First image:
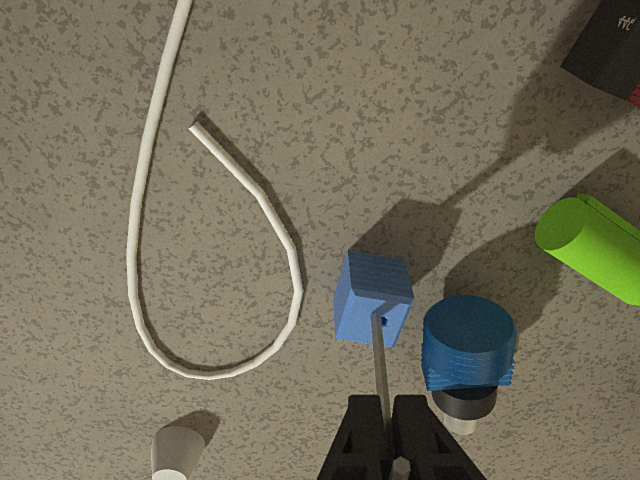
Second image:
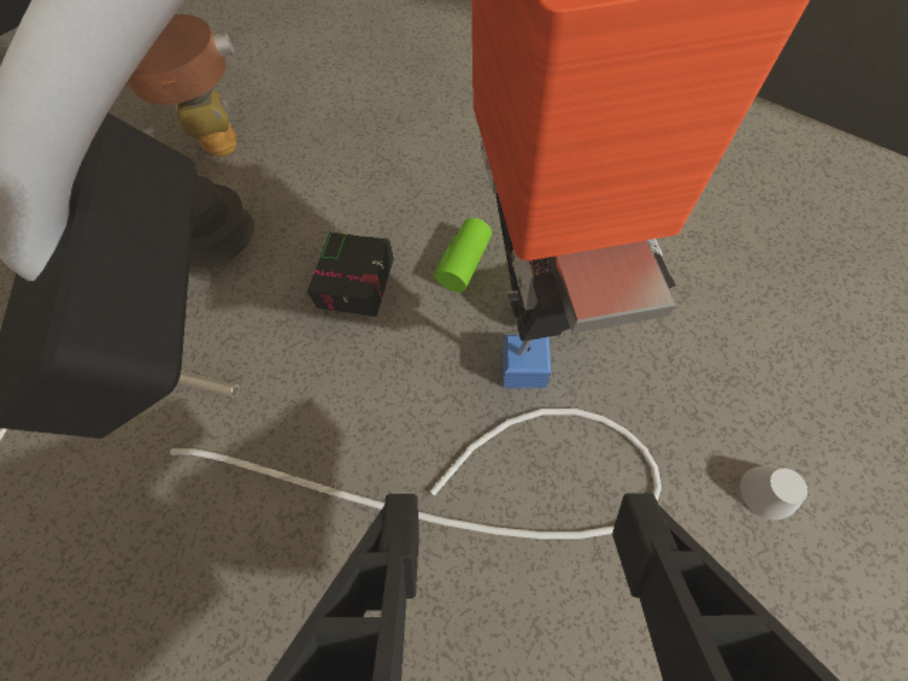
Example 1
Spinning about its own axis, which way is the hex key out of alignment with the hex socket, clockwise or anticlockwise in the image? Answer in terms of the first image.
It's out anticlockwise.

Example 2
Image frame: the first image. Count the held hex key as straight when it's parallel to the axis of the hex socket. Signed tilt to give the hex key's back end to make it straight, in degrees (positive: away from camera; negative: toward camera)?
-9°

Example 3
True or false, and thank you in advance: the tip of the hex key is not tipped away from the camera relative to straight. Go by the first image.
True

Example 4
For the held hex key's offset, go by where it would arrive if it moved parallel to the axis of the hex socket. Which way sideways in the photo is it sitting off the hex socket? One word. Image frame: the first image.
left

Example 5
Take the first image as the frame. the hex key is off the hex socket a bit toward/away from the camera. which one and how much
toward, 3.4 mm

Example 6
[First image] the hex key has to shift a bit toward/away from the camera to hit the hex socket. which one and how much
away, 3.4 mm

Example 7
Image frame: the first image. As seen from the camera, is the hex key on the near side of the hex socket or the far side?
near

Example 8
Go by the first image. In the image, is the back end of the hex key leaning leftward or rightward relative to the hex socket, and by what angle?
Leftward, 3°
